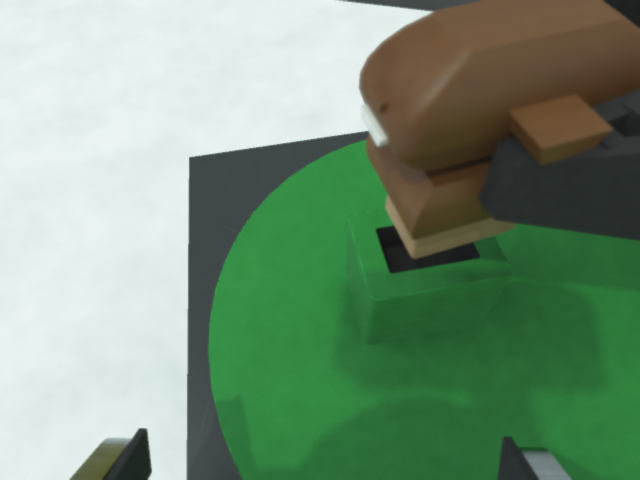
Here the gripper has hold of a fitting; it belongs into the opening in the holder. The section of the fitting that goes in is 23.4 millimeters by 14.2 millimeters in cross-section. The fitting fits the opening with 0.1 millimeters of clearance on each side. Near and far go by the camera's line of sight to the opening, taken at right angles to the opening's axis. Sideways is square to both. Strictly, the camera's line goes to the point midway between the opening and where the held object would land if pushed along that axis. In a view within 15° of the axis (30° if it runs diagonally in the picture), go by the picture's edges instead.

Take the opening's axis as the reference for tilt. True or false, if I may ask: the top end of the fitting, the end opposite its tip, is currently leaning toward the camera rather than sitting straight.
True
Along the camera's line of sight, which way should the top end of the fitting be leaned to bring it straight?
Away from the camera
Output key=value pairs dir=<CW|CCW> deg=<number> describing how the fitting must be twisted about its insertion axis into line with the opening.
dir=CW deg=7
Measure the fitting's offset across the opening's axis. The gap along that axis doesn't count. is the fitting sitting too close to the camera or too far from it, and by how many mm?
too close to the camera, 6.2 mm
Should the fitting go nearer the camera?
No
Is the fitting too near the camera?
Yes
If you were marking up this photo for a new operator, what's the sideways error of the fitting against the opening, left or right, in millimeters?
Right, 2.9 mm
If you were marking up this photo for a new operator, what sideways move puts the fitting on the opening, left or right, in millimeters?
Left, 2.9 mm
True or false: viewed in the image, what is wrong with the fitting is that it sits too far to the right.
True
